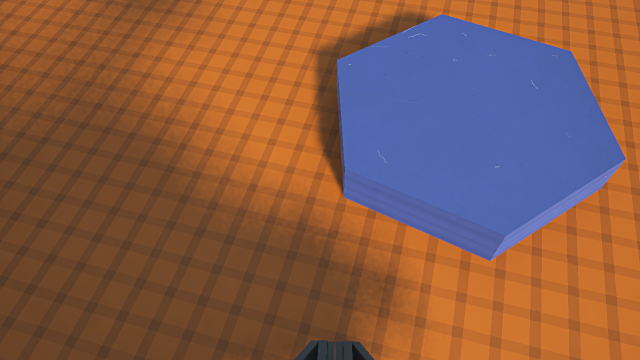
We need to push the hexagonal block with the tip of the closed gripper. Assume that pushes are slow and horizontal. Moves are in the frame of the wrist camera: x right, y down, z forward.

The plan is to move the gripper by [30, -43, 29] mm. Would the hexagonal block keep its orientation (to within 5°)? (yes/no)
yes
